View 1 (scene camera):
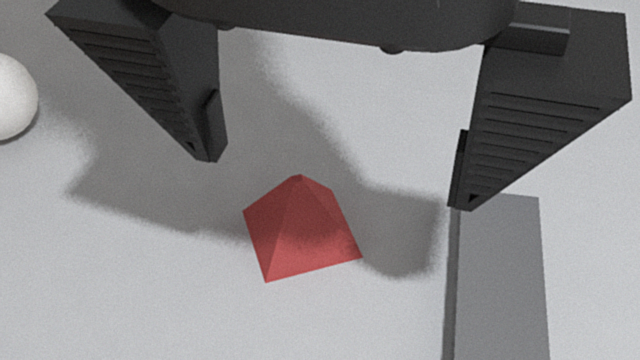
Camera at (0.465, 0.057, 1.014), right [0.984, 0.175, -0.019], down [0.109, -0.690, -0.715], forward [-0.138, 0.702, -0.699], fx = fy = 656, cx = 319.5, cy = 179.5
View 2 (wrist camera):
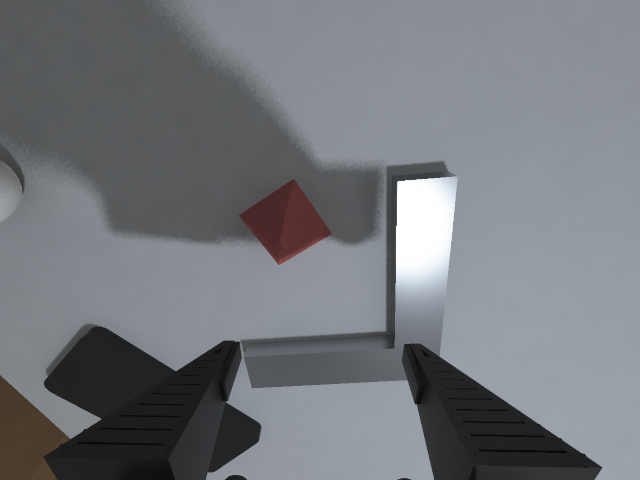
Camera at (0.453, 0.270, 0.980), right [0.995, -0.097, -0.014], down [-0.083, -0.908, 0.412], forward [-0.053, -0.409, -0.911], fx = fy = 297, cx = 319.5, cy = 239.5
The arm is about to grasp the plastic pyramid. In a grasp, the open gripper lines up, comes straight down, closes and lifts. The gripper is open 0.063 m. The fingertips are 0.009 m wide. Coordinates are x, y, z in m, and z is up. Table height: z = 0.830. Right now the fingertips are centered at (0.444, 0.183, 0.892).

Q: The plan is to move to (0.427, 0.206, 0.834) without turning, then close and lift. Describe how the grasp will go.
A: It slips out of the fingers as they lift.

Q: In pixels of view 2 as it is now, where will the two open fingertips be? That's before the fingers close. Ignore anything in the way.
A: (228, 239) and (345, 240)

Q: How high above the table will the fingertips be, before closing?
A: 0.004 m

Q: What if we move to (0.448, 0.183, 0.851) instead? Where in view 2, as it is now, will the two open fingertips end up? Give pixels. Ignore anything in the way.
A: (269, 290) and (391, 291)

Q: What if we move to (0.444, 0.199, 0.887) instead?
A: (235, 308) and (400, 310)

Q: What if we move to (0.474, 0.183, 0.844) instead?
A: (320, 278) and (438, 279)

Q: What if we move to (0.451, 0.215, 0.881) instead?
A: (250, 262) and (416, 264)

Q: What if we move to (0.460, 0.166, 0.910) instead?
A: (281, 420) and (459, 423)

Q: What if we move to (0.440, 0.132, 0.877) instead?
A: (262, 405) and (386, 407)

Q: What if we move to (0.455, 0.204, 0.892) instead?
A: (258, 302) and (434, 305)
